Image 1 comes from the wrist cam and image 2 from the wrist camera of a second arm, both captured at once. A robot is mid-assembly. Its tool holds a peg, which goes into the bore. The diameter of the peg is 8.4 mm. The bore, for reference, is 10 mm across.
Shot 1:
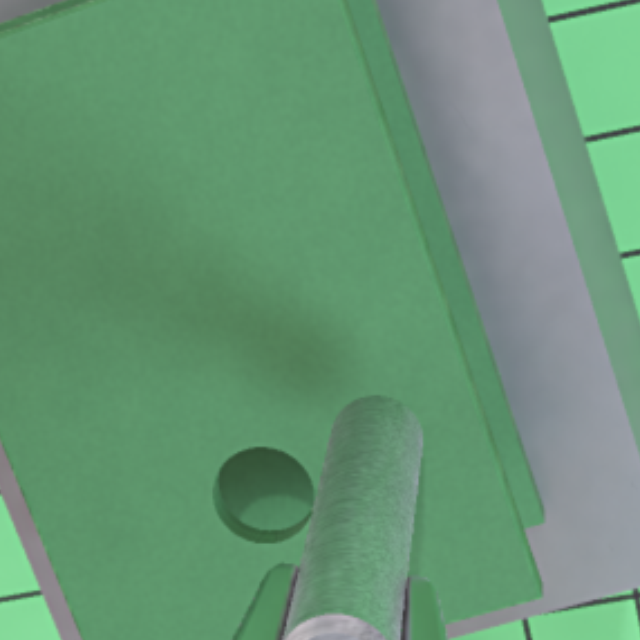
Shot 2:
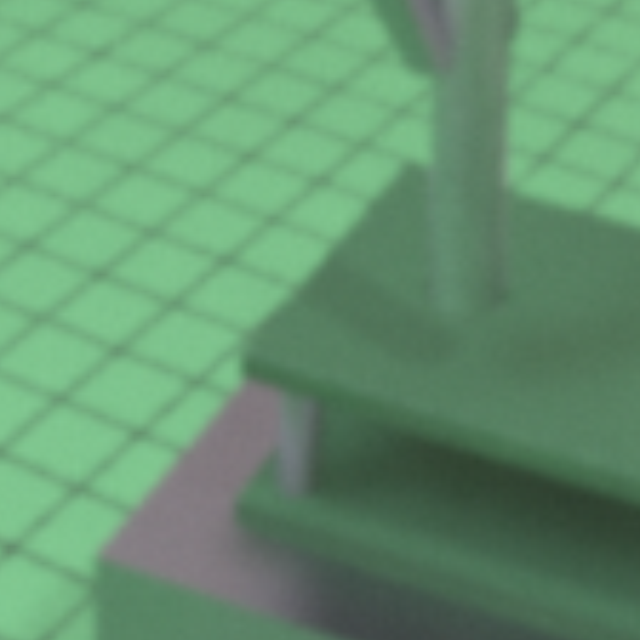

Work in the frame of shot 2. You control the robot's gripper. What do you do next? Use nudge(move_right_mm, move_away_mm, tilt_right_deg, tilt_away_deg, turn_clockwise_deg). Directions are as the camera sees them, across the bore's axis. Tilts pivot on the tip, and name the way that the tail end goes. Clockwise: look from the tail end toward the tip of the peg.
nudge(0.0, 15.2, 3, -1, 0)
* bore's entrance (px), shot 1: (263, 495)
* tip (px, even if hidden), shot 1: (377, 435)
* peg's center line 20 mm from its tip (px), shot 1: (361, 524)
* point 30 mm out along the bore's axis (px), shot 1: (213, 620)
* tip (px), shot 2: (466, 302)
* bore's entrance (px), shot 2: (466, 290)
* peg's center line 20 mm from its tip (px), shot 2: (469, 145)
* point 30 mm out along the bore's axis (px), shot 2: (484, 68)
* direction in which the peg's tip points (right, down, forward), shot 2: [-0.03, 0.94, 0.35]
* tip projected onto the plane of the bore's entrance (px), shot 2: (460, 368)
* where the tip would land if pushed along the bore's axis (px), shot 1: (385, 405)
